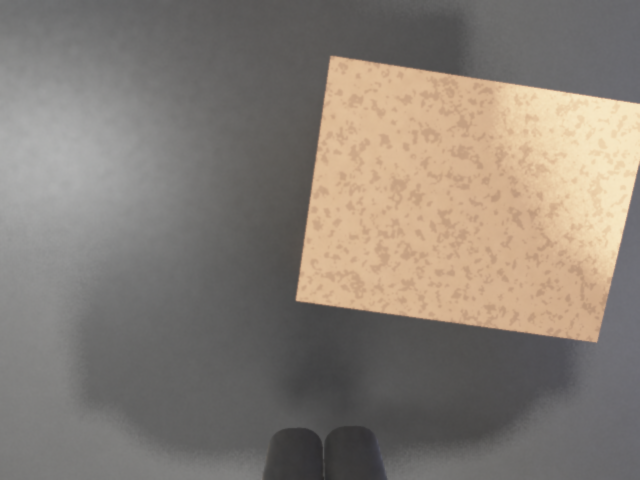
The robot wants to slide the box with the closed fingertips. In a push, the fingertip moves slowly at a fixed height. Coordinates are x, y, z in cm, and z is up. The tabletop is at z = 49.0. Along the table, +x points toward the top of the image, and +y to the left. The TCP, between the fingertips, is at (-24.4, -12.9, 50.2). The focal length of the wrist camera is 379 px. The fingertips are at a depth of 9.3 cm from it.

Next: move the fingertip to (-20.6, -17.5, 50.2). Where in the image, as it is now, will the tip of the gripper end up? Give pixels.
(516, 289)

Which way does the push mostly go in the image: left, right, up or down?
right

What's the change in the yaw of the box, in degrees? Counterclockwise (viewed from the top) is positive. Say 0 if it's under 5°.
21

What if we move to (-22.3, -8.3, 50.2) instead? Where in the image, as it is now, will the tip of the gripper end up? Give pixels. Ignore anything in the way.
(129, 361)

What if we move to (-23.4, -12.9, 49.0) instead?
(322, 382)
